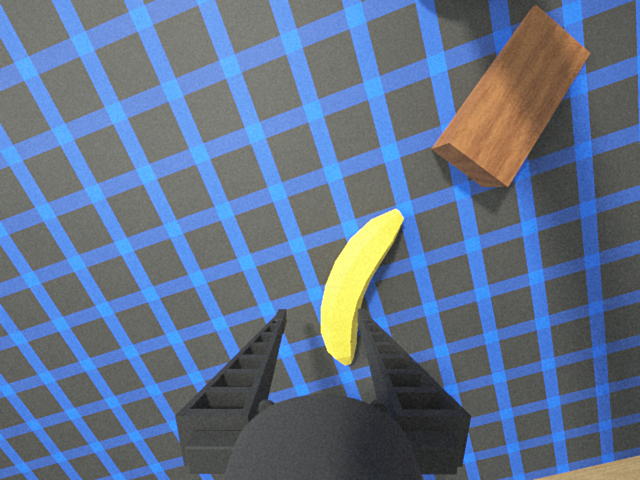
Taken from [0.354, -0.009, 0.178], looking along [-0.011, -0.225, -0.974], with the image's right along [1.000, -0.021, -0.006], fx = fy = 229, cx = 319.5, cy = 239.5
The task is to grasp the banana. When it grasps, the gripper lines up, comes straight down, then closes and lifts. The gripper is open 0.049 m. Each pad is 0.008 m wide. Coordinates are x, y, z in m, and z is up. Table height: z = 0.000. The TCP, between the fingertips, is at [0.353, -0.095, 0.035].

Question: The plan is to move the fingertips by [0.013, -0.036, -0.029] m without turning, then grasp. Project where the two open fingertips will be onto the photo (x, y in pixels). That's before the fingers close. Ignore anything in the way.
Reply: [309, 334] and [367, 334]

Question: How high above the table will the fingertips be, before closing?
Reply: 0.006 m

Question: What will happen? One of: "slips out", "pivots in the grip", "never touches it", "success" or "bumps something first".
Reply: success

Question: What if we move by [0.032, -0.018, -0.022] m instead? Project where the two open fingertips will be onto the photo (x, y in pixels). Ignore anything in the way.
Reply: [331, 320] and [393, 319]

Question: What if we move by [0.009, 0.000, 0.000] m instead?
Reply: [300, 315] and [371, 315]

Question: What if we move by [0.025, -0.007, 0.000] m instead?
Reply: [322, 324] and [392, 324]

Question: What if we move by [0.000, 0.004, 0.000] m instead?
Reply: [286, 309] and [357, 309]

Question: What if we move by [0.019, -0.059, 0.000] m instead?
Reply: [315, 385] and [381, 385]
